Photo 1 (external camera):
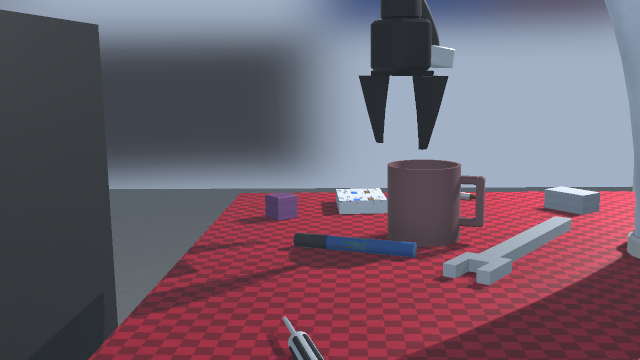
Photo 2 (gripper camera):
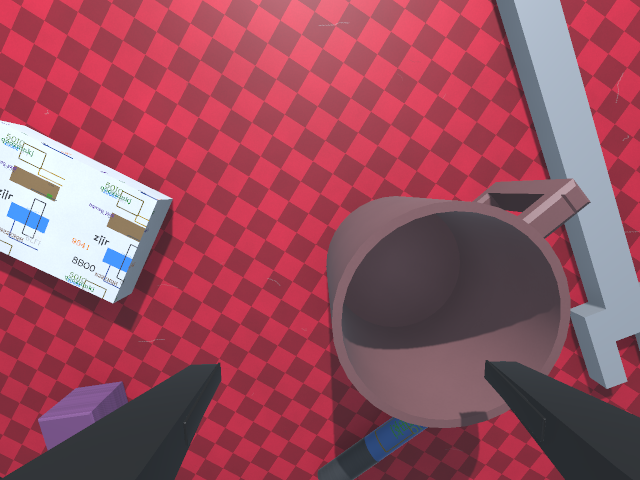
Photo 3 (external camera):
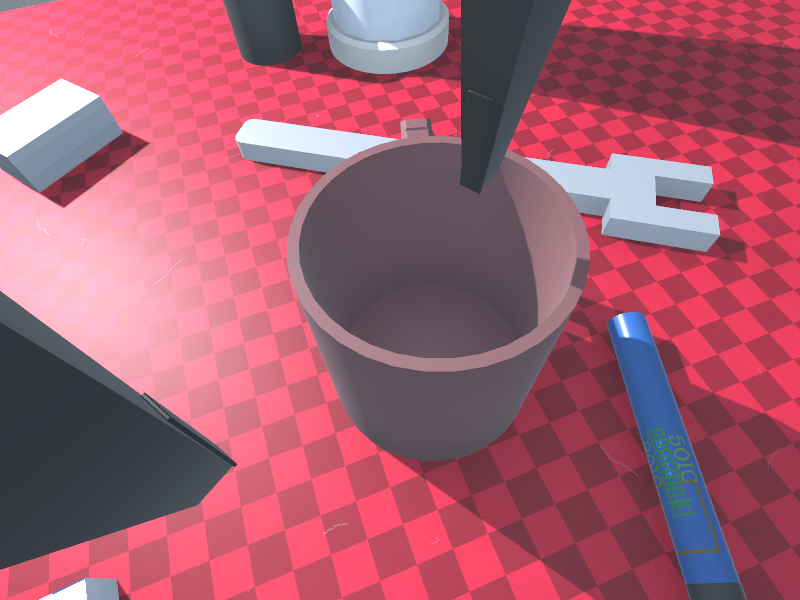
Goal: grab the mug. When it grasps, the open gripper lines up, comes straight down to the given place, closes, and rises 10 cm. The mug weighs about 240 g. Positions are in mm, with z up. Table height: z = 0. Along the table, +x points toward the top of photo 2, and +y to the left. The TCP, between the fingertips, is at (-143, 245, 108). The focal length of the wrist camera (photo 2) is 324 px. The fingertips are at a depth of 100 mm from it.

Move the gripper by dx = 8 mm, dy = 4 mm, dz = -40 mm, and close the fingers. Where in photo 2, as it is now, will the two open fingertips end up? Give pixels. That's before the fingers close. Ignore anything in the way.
(239, 301) and (429, 299)

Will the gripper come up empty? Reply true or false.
false

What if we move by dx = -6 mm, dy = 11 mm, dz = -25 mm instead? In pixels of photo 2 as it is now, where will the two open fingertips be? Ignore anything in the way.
(211, 351) and (421, 349)

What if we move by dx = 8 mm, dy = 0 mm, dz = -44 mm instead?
(250, 298) and (435, 296)
